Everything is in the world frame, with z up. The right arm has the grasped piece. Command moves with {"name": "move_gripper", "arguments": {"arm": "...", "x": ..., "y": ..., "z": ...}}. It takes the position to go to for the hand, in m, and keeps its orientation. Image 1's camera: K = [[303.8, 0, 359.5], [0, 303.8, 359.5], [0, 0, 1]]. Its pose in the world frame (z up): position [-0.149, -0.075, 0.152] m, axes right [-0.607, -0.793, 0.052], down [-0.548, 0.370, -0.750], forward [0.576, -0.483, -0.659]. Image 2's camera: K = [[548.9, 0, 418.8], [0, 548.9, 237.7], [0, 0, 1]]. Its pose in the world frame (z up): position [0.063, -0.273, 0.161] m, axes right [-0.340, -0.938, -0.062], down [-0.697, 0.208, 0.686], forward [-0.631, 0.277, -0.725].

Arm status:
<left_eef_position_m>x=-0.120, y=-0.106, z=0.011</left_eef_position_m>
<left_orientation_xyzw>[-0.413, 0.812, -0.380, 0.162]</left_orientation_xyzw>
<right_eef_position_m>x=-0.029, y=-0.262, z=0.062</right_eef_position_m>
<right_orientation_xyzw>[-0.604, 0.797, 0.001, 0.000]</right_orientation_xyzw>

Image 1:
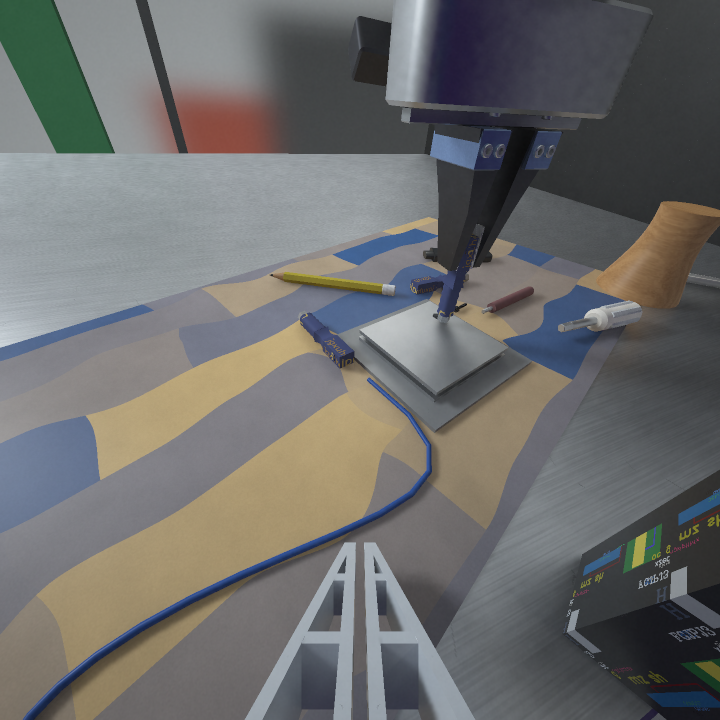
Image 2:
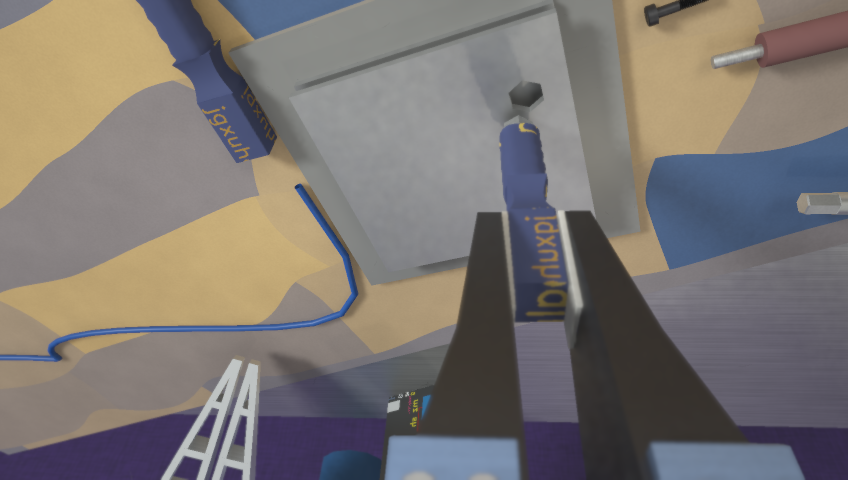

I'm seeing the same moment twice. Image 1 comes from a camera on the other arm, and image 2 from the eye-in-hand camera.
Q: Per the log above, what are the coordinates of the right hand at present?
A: x=-0.029, y=-0.262, z=0.062

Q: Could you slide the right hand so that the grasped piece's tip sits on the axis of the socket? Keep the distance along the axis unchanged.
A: {"name": "move_gripper", "arguments": {"arm": "right", "x": -0.021, "y": -0.267, "z": 0.062}}
